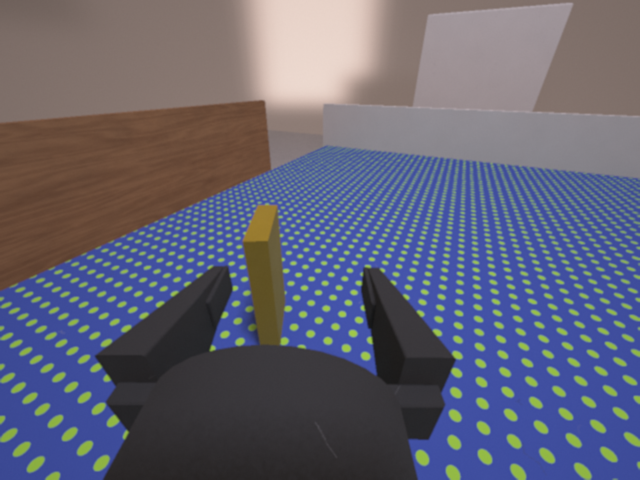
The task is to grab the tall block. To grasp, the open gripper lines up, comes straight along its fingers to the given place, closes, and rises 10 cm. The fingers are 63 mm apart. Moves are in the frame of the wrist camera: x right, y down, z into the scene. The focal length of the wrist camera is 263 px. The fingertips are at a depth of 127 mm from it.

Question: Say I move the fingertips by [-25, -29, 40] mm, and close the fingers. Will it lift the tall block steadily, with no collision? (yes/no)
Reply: yes

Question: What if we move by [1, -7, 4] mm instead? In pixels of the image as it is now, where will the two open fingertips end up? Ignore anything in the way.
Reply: [236, 262] and [363, 263]

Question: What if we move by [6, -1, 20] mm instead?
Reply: [254, 271] and [368, 272]

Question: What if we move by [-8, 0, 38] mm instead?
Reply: [239, 268] and [340, 269]

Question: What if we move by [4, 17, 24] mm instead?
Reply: [252, 301] and [362, 301]
